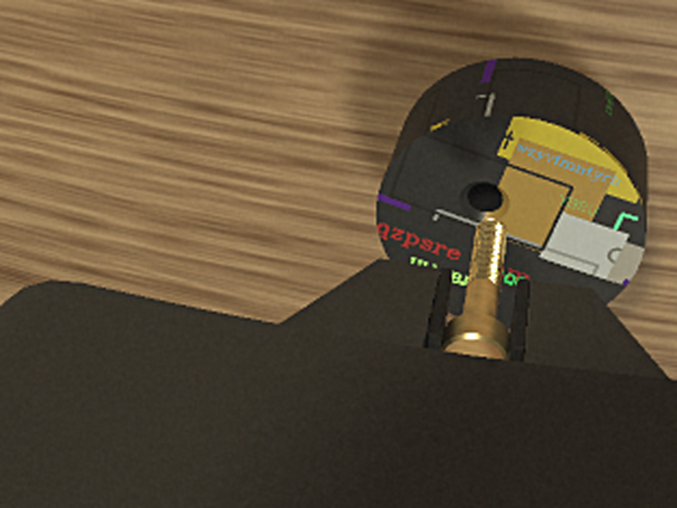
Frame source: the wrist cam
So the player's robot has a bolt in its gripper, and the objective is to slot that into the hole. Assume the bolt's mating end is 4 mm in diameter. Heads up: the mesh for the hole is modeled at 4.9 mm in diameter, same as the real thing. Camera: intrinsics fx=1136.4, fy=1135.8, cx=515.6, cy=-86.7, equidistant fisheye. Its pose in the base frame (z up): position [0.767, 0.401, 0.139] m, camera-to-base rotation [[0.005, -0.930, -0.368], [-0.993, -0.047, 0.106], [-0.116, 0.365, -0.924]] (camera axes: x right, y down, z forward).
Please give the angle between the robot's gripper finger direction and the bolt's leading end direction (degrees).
14 degrees
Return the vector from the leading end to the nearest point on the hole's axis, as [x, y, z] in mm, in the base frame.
[-2.5, 2.3, 0.0]
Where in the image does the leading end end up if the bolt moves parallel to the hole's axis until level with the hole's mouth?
(501, 188)
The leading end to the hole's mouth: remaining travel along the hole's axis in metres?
0.0094 m
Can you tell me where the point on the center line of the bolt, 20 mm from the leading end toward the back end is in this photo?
(476, 336)
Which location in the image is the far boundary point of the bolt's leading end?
(488, 242)
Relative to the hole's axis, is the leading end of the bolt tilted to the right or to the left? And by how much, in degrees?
left, 3 degrees
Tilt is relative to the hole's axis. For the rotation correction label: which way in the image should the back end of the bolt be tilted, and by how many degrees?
Left, 3°
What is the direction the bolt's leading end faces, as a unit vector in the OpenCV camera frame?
[0.07, -0.37, 0.93]
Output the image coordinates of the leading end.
(491, 230)
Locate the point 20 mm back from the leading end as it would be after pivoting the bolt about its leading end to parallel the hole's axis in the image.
(468, 335)
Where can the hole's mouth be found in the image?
(484, 201)
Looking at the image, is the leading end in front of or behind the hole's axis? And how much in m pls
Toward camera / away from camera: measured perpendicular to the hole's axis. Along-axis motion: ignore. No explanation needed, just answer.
in front, 0.0029 m
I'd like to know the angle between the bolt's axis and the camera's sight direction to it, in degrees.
38 degrees
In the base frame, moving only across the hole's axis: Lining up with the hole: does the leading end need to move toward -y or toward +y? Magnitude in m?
+y, 0.0023 m
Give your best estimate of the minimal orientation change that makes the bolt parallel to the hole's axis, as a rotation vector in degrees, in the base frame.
[-3, 0, 0]
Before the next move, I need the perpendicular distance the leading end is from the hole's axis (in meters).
0.0034 m
